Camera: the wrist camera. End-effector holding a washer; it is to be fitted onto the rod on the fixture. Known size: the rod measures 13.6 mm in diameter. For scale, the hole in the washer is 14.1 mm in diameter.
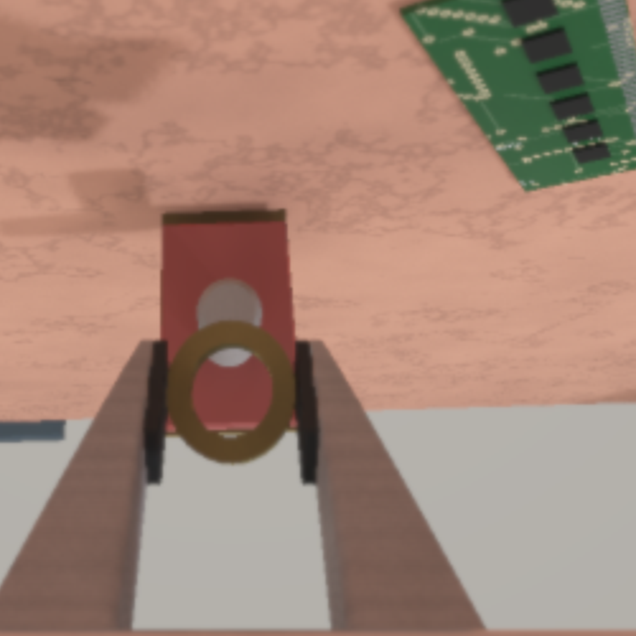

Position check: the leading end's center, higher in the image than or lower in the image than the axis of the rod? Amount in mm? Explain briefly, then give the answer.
Leading end at (232, 392), rod at (229, 310)
Gap along the axis ≈ 19.9 mm
Pushed straight on, it lands at (231, 405)
Its miss has a component of 95.2 px toward the bottom of the picture
Scale that way ≈ 5.34 px/mm
Offset = 95.2 / 5.34 = 17.8 mm
Answer: 17.8 mm lower
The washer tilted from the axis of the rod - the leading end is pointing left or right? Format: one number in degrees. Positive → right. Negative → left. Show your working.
Leading end at (232, 392)
10 mm back along its center line: (227, 384)
If it were straight, that would be at (233, 384)
The difference has a component of 6.0 px left
At about 6.21 px/mm, that's 6.0 / 6.21 = 1.0 mm
Its back end leans asin(1.0 / 10) = 6° that way, so its leading end points right
Answer: +6
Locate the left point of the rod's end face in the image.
(203, 310)
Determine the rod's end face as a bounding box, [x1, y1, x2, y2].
[203, 283, 255, 337]
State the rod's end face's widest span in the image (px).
55
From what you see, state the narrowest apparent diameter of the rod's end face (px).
52
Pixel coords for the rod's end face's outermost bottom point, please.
(229, 338)
